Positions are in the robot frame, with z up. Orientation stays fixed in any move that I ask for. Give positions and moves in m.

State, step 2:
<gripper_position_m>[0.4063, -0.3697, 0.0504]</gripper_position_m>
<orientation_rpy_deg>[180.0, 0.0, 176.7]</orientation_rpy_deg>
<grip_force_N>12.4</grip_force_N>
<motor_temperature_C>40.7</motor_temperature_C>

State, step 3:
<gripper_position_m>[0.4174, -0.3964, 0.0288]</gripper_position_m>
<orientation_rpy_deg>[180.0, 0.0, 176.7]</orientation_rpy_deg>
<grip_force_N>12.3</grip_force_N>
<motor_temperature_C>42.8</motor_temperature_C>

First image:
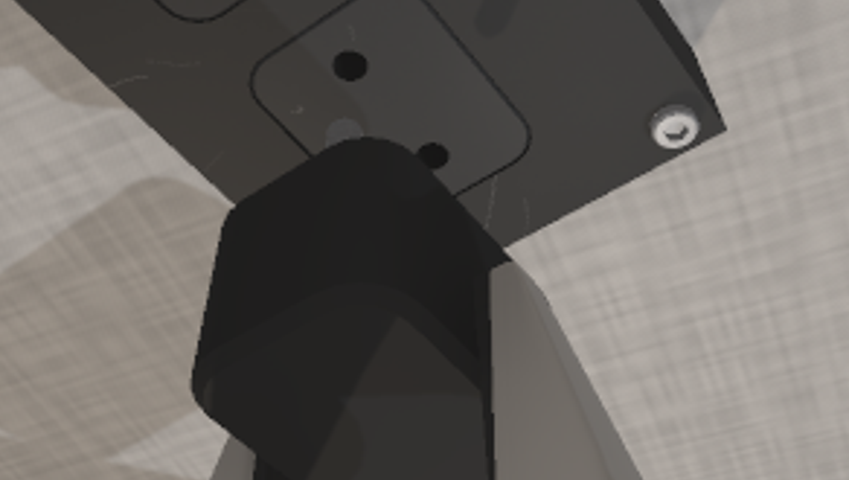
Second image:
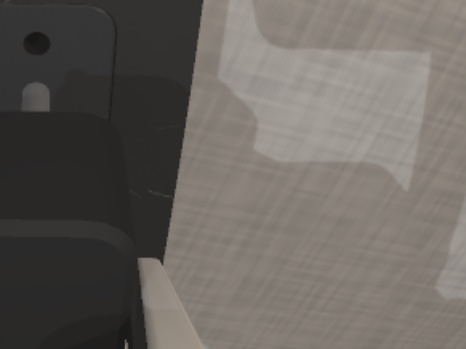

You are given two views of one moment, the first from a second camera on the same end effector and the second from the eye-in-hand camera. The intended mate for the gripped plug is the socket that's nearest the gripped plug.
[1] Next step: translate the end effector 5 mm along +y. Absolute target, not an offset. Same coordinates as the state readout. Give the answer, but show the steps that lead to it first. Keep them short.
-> Now at [0.4174, -0.3964, 0.0288]
Move by [0.0000, 0.0050, 0.0000]
x: 0.4174 + 0.0000 = 0.4174
y: -0.3964 + 0.0050 = -0.3914
z: 0.0288 + 0.0000 = 0.0288
Answer: [0.4174, -0.3914, 0.0288]
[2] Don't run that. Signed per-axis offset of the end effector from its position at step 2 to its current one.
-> [0.0111, -0.0267, -0.0216]
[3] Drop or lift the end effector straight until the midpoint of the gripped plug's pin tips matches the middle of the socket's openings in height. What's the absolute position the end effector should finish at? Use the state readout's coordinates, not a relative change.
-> [0.4174, -0.3964, 0.0139]
